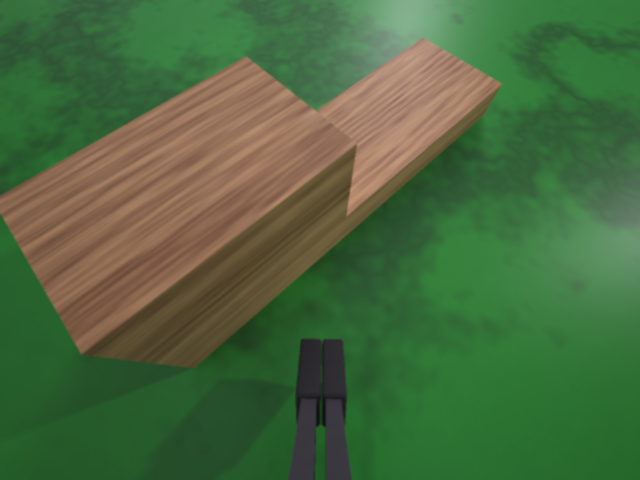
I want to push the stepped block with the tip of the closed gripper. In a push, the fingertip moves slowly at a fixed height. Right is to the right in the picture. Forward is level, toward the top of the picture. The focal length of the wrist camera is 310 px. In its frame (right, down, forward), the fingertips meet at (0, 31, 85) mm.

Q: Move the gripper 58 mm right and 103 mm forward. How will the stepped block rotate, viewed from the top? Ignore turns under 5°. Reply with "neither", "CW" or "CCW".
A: CCW
